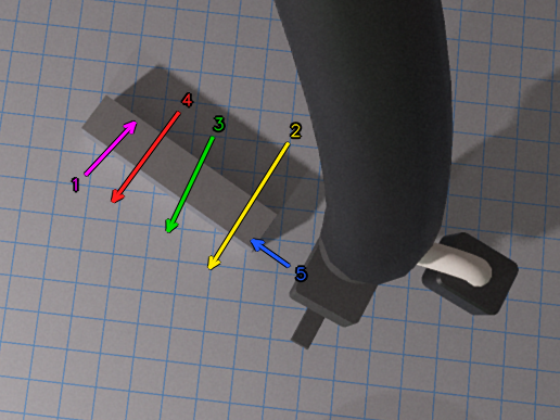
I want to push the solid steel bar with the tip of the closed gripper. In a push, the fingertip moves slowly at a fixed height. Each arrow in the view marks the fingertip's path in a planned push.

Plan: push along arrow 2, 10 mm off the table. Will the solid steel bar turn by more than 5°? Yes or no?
Yes
